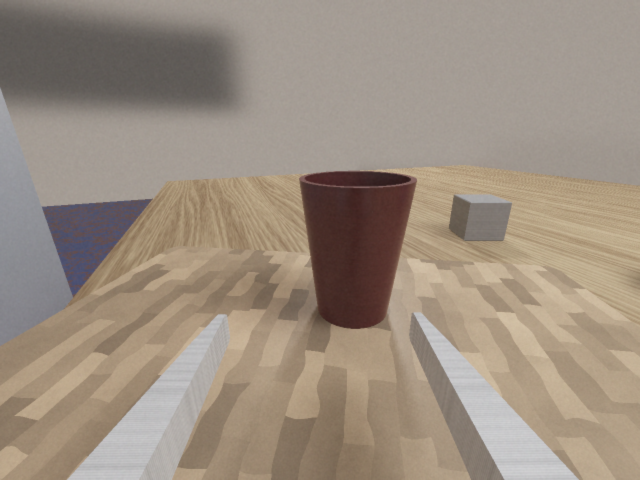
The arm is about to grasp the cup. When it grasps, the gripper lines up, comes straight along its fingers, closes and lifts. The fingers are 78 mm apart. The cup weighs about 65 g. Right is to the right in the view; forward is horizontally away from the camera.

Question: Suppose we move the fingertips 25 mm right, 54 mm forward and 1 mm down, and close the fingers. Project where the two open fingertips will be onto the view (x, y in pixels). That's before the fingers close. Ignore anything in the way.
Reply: (296, 271) and (425, 269)

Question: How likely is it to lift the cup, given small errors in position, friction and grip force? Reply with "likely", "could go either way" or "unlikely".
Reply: unlikely

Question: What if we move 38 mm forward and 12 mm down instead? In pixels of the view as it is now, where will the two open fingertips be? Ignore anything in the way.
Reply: (251, 302) and (388, 300)

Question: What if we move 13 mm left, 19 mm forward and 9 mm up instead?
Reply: (211, 284) and (373, 283)

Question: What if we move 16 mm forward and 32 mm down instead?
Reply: (244, 357) and (395, 356)

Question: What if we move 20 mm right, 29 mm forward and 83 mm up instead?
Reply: (274, 119) and (457, 118)
